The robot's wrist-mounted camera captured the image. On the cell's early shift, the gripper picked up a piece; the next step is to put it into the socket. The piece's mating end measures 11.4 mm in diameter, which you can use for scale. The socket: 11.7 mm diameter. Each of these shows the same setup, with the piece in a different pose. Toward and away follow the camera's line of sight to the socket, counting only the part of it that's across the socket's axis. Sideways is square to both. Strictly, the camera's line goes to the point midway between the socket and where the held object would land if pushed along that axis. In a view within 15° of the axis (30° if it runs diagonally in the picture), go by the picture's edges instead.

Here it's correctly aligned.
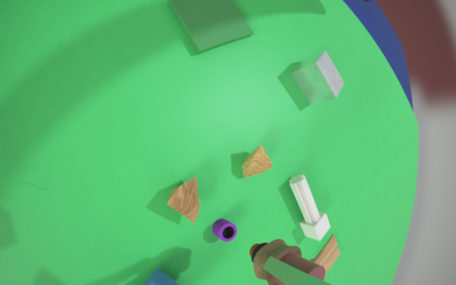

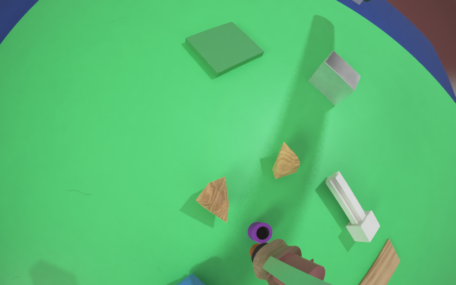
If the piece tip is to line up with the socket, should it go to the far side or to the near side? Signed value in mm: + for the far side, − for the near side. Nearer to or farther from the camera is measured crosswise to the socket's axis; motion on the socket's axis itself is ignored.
9.4
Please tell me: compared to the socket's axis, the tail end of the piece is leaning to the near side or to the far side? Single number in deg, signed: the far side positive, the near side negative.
21.3
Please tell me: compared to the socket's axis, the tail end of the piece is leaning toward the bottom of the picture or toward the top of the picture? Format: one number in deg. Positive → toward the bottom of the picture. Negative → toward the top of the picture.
4.8
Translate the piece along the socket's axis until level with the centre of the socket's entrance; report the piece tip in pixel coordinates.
(245, 244)
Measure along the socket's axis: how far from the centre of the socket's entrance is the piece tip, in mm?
24.7 mm

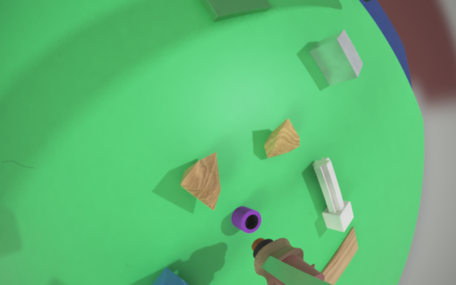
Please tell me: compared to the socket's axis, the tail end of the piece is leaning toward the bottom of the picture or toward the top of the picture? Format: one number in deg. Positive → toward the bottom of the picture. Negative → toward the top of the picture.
9.0
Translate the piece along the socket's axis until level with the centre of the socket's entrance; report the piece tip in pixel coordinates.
(249, 239)
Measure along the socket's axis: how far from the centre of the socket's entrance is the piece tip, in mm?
10.7 mm

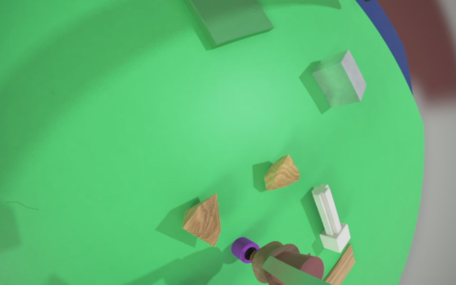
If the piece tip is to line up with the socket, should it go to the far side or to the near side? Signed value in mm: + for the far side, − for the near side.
3.5
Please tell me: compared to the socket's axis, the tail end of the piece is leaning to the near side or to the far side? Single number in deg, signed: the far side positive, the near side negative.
-10.5
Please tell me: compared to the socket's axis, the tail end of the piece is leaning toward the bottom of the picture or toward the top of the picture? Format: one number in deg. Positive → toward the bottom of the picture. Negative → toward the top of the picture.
-7.6
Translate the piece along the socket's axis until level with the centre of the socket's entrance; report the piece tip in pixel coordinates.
(248, 251)
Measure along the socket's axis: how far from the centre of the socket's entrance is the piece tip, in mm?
11.1 mm

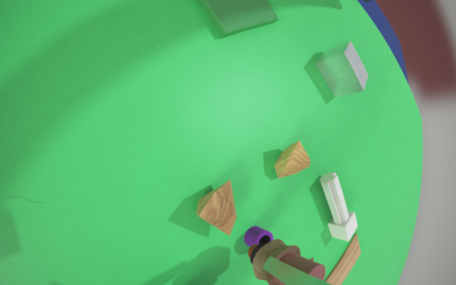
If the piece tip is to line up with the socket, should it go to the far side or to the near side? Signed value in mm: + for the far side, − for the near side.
9.9
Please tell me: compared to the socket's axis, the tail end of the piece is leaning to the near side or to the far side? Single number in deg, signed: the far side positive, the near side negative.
1.2
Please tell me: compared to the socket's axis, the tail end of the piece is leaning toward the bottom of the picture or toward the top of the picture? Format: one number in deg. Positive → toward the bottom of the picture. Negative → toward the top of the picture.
-1.6
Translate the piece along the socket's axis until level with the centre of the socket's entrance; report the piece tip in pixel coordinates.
(249, 248)
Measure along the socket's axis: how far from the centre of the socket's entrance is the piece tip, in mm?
5.5 mm

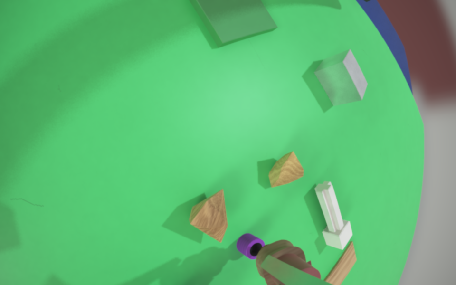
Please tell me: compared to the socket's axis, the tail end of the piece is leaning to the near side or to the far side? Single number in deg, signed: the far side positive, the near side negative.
-16.1
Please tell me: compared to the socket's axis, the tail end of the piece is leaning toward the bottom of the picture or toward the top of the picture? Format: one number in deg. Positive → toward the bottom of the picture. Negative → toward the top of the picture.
7.2
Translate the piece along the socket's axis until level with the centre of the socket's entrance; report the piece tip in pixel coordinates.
(257, 245)
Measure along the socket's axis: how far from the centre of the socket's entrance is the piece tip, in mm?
12.5 mm

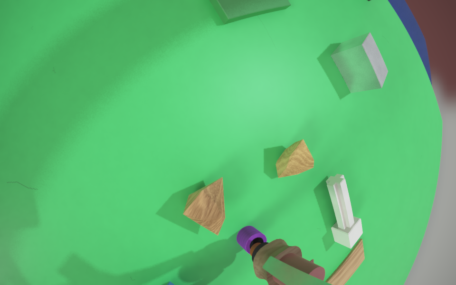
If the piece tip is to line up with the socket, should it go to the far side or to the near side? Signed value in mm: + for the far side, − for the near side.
-0.1
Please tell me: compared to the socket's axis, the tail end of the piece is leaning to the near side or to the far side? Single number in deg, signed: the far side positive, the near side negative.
-0.3
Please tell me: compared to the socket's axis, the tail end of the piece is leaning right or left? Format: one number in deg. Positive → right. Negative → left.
5.6
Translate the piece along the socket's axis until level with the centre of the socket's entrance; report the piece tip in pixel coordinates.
(253, 247)
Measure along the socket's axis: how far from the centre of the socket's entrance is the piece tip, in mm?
3.5 mm

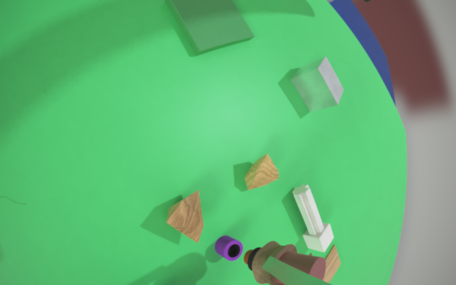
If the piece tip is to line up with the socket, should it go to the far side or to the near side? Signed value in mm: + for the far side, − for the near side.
2.3
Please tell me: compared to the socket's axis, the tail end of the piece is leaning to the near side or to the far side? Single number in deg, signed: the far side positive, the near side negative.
1.9
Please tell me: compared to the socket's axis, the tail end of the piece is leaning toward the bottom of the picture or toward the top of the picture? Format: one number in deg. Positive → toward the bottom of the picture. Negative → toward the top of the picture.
-6.8
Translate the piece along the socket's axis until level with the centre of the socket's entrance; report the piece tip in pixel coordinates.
(233, 248)
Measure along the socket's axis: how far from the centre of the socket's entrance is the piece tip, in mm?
20.4 mm
